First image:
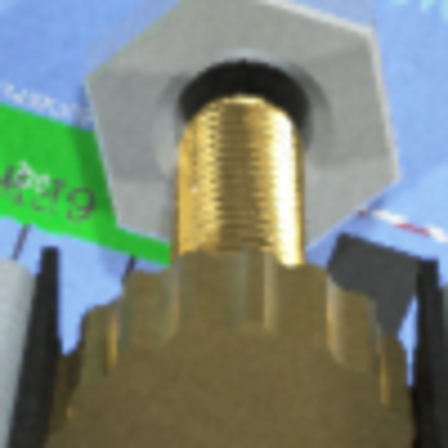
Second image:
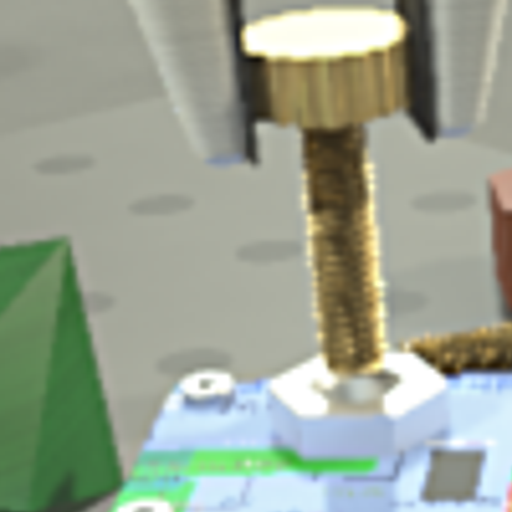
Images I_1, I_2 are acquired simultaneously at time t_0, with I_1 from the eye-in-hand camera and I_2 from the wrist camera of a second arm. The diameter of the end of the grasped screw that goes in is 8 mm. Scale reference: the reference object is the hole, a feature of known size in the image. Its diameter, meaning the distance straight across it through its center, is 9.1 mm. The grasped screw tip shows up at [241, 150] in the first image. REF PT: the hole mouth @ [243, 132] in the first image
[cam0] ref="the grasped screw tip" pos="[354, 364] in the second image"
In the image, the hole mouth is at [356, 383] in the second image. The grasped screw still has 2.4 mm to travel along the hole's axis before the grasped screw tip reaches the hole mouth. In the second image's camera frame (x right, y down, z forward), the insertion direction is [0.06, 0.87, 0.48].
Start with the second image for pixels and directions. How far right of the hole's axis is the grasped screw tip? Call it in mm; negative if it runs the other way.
-0.1
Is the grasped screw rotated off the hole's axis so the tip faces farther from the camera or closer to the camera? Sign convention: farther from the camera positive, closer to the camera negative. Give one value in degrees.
0
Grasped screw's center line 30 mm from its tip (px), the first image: [234, 397]
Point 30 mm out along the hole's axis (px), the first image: [237, 371]
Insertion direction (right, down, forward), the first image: [0.02, -0.43, 0.90]
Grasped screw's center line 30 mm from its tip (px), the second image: [330, 113]
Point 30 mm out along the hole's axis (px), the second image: [333, 134]
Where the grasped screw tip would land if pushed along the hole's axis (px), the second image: [355, 383]
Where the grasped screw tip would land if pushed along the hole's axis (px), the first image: [241, 134]
